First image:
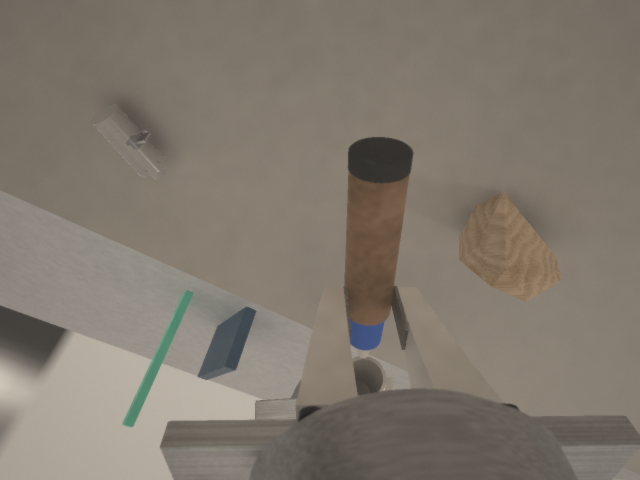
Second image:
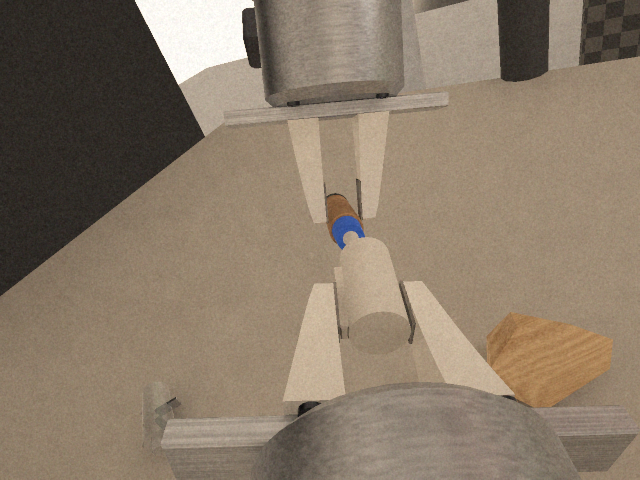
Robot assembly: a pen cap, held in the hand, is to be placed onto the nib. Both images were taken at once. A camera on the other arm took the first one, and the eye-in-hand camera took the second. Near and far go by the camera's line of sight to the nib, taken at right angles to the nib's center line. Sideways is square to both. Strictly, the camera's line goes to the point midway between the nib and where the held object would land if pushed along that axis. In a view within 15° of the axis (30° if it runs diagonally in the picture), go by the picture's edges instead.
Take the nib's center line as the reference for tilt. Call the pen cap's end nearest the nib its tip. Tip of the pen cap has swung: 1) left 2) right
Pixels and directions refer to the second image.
2
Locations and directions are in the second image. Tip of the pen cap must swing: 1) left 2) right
1
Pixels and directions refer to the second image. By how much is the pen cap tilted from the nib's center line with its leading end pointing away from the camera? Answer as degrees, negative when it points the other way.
-16
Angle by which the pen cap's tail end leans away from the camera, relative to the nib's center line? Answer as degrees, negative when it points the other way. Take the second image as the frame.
16
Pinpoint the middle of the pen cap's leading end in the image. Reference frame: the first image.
(364, 377)
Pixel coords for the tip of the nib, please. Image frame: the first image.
(362, 353)
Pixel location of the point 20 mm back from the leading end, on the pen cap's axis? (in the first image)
(358, 390)
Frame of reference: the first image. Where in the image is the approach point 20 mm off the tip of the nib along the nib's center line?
(360, 386)
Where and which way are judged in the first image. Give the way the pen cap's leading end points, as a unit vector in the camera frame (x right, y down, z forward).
[0.05, -0.57, -0.82]
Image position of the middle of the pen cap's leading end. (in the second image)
(364, 256)
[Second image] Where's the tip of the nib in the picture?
(354, 245)
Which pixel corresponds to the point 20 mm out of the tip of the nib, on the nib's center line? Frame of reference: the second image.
(362, 262)
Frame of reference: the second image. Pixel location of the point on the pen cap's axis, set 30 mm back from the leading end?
(377, 322)
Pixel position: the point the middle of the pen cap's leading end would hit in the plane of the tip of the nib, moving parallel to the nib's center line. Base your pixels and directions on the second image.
(358, 245)
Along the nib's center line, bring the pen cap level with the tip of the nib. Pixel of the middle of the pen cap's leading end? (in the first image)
(367, 353)
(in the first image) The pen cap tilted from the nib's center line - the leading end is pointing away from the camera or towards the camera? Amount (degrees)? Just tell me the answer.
towards, 18°
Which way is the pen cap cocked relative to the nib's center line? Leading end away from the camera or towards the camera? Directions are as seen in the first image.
towards
